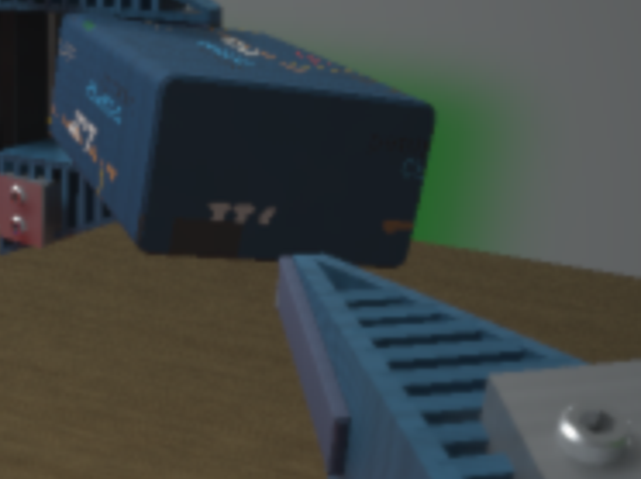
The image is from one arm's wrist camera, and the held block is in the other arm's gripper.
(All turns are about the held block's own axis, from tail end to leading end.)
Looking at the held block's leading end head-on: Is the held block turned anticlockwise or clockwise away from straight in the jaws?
Clockwise
